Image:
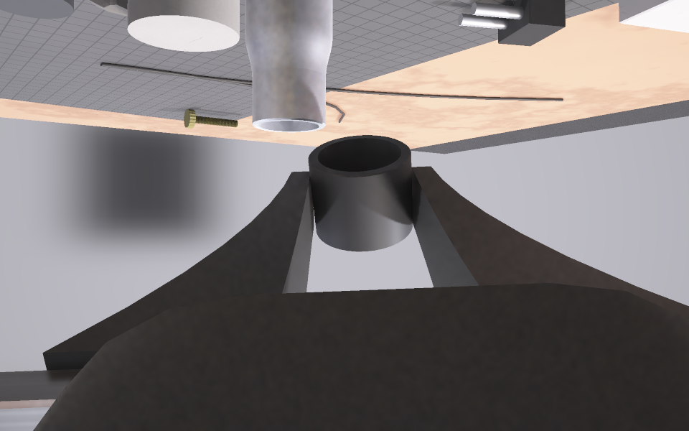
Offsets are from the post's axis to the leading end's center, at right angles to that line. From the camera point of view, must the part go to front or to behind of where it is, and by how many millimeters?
To behind, 15.1 mm

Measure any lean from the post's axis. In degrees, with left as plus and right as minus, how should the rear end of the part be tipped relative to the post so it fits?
+5°

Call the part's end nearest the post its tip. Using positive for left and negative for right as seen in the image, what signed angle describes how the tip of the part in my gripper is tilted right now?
5°

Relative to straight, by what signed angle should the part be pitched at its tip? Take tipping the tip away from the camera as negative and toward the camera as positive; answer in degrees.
-30°

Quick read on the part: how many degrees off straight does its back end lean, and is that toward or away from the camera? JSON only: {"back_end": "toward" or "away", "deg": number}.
{"back_end": "away", "deg": 30}

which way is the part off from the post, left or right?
right
